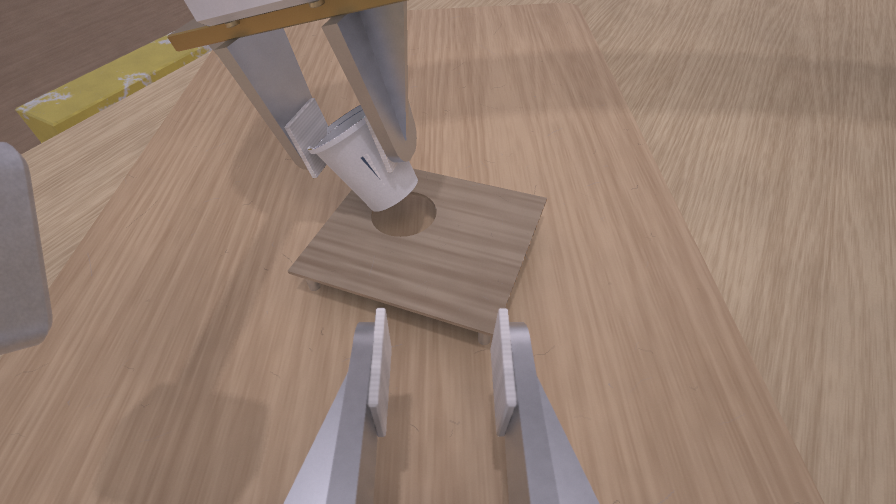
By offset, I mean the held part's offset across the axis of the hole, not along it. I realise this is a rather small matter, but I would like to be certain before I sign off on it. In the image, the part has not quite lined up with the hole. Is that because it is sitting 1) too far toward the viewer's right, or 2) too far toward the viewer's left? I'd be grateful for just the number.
2
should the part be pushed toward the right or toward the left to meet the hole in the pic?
toward the right
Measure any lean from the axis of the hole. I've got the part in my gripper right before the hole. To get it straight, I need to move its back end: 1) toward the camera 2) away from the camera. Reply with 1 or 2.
1
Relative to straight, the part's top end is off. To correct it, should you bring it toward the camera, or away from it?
toward
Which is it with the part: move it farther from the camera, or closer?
Move it closer to the camera, 2 mm.
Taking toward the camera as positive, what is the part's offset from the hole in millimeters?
-2 mm
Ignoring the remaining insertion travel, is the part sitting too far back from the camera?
Yes.
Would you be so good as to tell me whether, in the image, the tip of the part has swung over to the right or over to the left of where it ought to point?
It has swung 25° over to the right.
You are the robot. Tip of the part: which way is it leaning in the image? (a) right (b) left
a
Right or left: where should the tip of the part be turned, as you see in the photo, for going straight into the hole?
left
